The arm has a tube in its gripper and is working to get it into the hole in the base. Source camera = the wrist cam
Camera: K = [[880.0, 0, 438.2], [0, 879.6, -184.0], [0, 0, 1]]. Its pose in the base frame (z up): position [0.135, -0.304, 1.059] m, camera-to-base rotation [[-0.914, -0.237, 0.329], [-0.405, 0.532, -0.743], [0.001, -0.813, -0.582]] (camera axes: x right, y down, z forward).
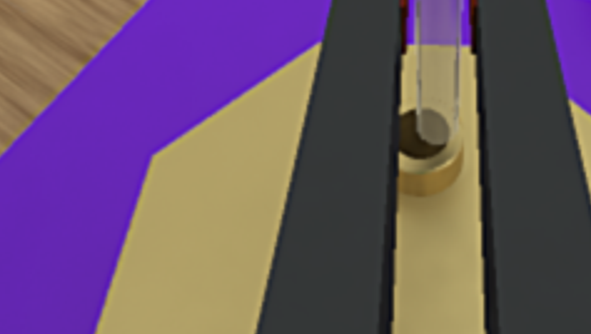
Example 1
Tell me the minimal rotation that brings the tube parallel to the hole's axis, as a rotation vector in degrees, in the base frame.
[1, 0, 0]
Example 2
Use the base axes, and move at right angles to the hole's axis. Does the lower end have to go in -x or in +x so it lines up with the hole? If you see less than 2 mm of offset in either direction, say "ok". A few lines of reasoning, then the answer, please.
Move right ≈ -3.4 mm, along [-0.91, -0.42, 0.00]
Move away from the camera ≈ 2.6 mm, along [0.42, -0.91, 0.00]
x: -3.4 × -0.91 + 2.6 × 0.42 = 4.2 mm
=> +x
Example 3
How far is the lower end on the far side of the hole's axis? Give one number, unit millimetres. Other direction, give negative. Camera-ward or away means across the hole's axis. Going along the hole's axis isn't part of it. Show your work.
Lower end at (438, 126), hole at (420, 133)
Gap along the axis ≈ 5.9 mm
Pushed straight in, it lands at (438, 144)
Its miss has a component of 11.8 px towards the camera
Scale that way ≈ 4.54 px/mm
Offset = 11.8 / 4.54 = 2.6 mm
=> -2.6
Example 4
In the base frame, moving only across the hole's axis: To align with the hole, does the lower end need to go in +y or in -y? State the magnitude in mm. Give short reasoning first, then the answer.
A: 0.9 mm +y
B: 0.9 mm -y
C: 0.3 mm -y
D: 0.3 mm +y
Move right ≈ -3.4 mm, along [-0.91, -0.42, 0.00]
Move away from the camera ≈ 2.6 mm, along [0.42, -0.91, 0.00]
y: -3.4 × -0.42 + 2.6 × -0.91 = -0.9 mm
=> B
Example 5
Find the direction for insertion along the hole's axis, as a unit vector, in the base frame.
[0.00, 0.00, -1.00]
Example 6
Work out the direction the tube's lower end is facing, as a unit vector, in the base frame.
[0.01, -0.01, -1.00]
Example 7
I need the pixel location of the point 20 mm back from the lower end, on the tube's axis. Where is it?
(438, 57)
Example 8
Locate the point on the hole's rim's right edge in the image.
(450, 132)
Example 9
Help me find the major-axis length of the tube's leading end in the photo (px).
42
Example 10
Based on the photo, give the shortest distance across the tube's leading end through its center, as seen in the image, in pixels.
36
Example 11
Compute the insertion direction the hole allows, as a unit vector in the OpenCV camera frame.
[0.00, 0.81, 0.58]
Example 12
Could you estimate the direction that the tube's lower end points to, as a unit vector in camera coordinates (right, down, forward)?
[0.00, 0.81, 0.59]
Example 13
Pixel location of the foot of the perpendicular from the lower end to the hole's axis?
(420, 114)
